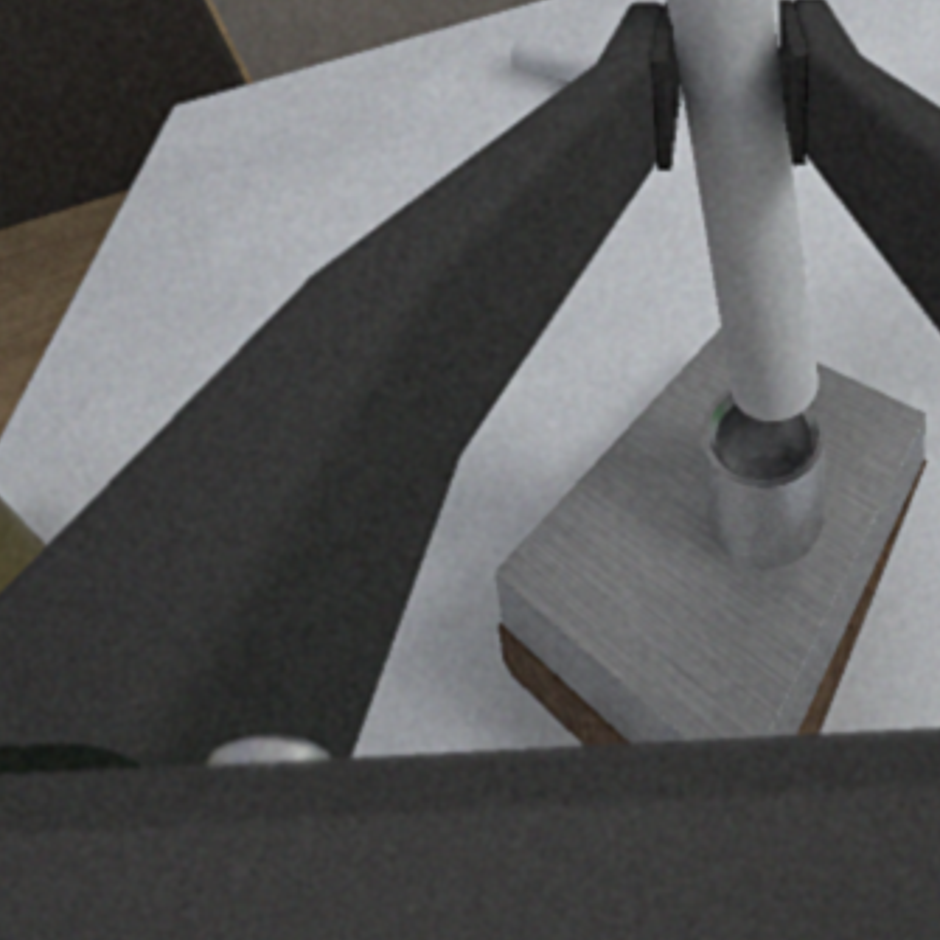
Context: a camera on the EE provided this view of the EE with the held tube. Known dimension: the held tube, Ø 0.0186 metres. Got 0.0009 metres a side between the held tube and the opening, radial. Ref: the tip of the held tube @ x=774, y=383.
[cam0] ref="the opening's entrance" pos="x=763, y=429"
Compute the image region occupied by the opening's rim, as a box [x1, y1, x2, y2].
[715, 390, 811, 473]
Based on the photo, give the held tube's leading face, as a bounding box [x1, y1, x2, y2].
[731, 349, 817, 420]
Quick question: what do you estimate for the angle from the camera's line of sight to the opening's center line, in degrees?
42
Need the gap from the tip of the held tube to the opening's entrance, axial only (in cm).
0.91
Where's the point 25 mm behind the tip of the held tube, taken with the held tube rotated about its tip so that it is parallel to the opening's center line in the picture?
x=773, y=285
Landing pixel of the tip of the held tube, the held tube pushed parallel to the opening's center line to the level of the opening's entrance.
x=775, y=416
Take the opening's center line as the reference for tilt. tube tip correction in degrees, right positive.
-6
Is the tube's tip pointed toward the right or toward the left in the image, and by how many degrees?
Toward the right, 6°
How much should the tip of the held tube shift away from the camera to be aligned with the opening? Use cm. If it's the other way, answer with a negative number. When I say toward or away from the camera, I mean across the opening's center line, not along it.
-0.32
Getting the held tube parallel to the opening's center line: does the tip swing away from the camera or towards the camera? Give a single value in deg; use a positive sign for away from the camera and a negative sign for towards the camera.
-1
